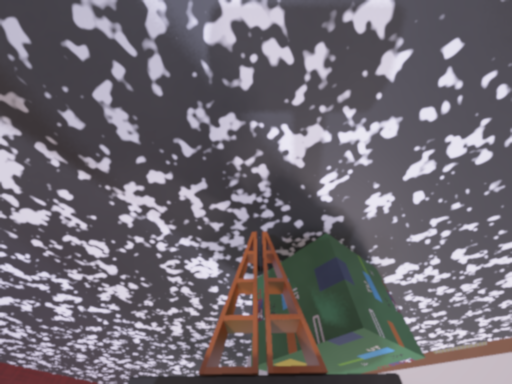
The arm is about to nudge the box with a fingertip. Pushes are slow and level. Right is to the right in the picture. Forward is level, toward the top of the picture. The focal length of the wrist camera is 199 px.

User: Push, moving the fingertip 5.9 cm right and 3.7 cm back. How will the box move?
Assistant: It slides, and turns clockwise by about 40° (seen from above).
